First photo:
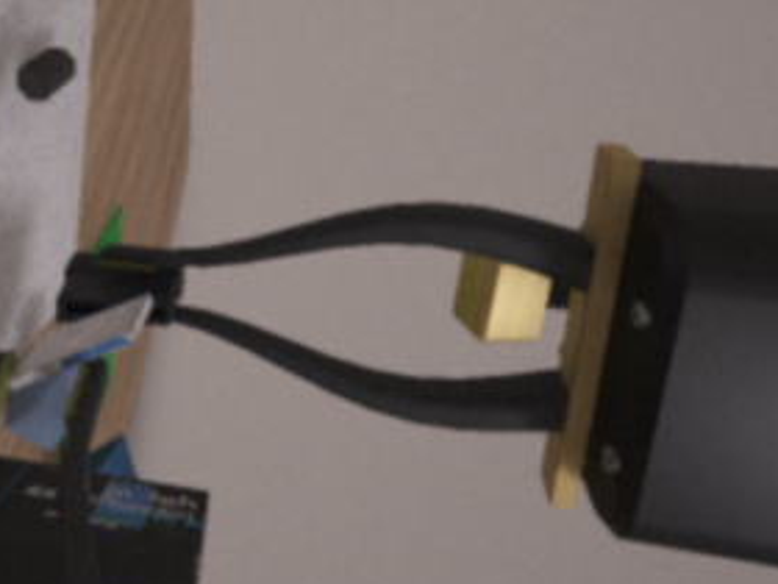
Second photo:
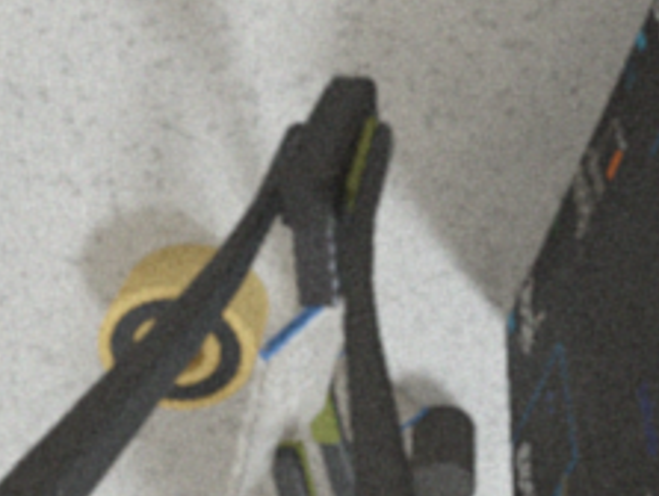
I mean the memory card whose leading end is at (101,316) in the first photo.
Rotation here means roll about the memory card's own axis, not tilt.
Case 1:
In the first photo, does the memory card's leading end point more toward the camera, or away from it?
Away

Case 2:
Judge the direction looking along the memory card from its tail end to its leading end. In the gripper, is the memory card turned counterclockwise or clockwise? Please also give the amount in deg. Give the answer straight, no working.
Counterclockwise, 23.0°

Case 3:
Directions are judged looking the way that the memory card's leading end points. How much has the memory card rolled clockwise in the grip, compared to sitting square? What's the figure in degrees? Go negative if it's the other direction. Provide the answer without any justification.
-23.0

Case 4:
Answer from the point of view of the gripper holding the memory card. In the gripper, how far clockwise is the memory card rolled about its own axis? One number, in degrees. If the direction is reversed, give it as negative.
-23.0
